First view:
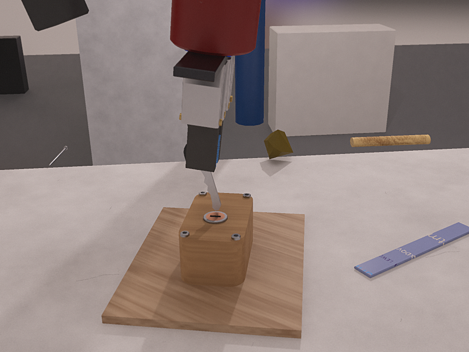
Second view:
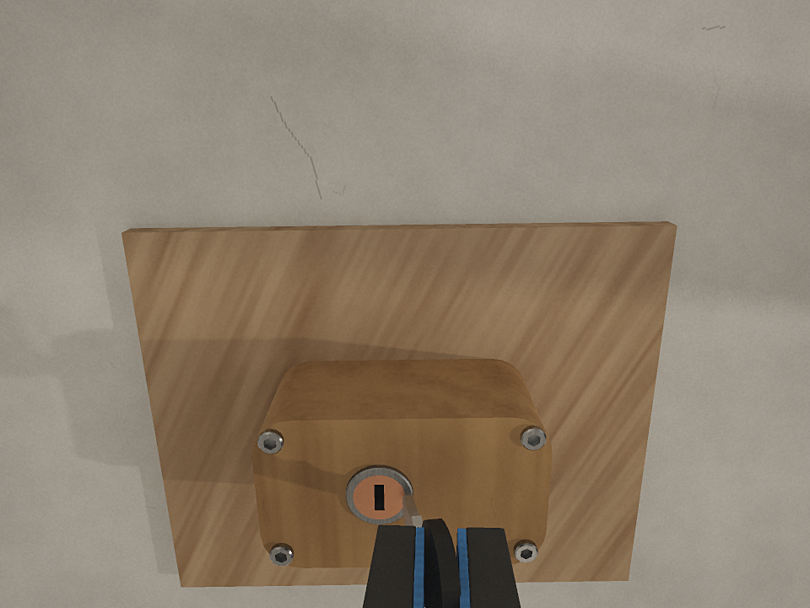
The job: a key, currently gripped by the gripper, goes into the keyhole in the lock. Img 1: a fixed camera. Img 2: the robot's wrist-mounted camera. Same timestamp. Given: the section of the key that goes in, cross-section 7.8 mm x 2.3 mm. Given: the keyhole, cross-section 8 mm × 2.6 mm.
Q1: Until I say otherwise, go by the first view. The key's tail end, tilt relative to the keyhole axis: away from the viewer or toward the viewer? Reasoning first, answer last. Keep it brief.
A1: If it were straight, the key would be seen about 64° from end-on
It's seen about 75° from end-on
Its tail end leans 75 - 64 = 11° away from the viewer, so its tip points toward the viewer
Answer: away

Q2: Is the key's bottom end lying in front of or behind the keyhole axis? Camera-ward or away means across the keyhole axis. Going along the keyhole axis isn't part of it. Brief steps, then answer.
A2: The first view: tip at (217, 209), keyhole at (215, 216)
The second view: tip at (407, 502), keyhole at (379, 497)
Let g be the gap along the axis, d the offset away from the first view's camera, and s the offset to the right in the first view
s ≈ 1.6 mm
In the first view it looks 4.7 mm out along the axis: 0.89 g + 0.45 d = 4.7
In the second view it looks 7.3 mm across the axis (right is positive): 0.97 d + 0.24 s = 7.3
Solving: g = 1.7 mm, d = 7.1 mm
Answer: behind

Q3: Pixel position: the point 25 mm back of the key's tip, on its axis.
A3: (207, 178)

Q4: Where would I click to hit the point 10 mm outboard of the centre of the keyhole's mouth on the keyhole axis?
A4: (215, 203)

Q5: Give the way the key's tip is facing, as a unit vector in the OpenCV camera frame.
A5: [0.28, 0.94, 0.21]

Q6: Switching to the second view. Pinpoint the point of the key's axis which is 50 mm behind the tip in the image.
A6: (446, 602)

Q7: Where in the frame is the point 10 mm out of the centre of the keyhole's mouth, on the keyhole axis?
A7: (377, 523)

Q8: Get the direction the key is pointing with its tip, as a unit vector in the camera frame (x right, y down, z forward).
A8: [-0.14, -0.03, 0.99]

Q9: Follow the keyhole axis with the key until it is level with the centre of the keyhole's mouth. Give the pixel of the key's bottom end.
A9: (406, 498)

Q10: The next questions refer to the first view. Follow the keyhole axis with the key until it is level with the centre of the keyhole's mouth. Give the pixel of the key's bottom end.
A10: (217, 211)
